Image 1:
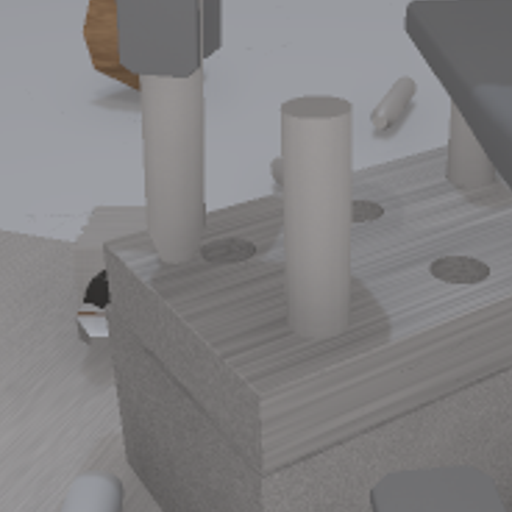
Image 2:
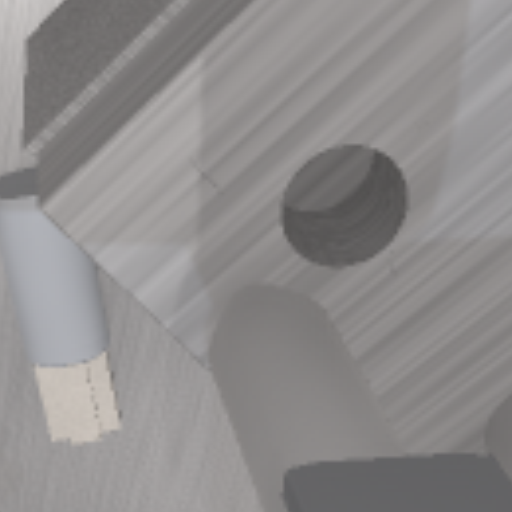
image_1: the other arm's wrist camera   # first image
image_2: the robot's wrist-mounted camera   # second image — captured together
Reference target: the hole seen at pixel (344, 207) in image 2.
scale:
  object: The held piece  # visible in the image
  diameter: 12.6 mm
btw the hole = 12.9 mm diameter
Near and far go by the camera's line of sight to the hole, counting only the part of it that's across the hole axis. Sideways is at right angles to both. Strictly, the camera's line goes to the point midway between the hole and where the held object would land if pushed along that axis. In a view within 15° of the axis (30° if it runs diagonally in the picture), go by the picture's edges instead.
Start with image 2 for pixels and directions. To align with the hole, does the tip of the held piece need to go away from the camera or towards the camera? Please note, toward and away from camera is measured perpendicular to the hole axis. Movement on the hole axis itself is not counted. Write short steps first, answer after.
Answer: Image 2: tip at (257, 316), hole at (344, 207)
Image 1: tip at (177, 255), hole at (228, 250)
Let g be the gap along the axis, d the offset away from image 2's camera, and s the offset to the right in image 2
s ≈ -12.3 mm
In image 2 it looks 5.1 mm out along the axis: 0.41 g + 0.91 d + 0.1 s = 5.1
In image 1 it looks -0.4 mm out along the axis: 0.89 g - 0.45 d + 0.07 s = -0.4
Solving: g = 3.3 mm, d = 5.5 mm
Final answer: Towards
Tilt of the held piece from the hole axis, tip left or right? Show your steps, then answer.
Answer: Tip at (257, 316)
20 mm back along its center line: (300, 409)
If it were straight, that would be at (288, 412)
The difference has a component of 12.6 px right
At about 11.21 px/mm, that's 12.6 / 11.21 = 1.1 mm
Its back end leans asin(1.1 / 20) = 3° that way, so its tip points left
Final answer: Left
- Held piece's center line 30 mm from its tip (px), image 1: (173, 125)
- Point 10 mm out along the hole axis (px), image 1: (225, 211)
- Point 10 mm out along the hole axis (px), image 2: (365, 246)
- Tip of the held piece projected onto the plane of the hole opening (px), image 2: (252, 302)
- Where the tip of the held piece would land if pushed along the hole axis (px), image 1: (178, 269)
